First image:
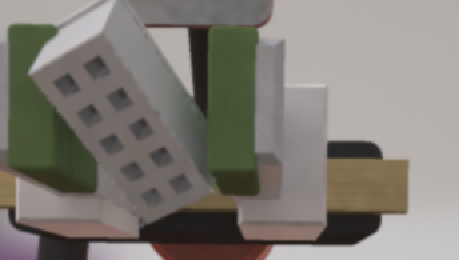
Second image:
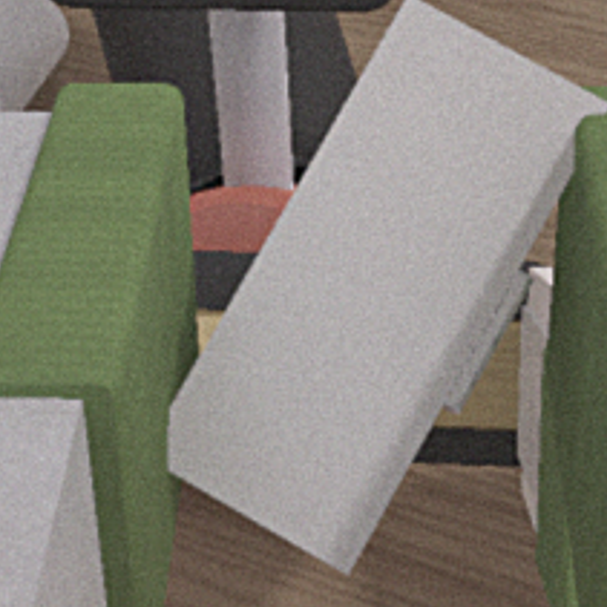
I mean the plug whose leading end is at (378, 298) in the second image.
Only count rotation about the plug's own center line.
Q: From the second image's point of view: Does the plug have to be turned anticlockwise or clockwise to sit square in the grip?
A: anticlockwise
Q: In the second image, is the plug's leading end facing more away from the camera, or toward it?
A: away
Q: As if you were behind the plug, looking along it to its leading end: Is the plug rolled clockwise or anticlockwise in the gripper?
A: clockwise
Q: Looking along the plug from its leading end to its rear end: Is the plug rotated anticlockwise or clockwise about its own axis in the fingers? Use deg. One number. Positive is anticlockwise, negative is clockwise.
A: +29
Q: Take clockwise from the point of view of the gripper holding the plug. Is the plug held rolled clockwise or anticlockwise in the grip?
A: clockwise
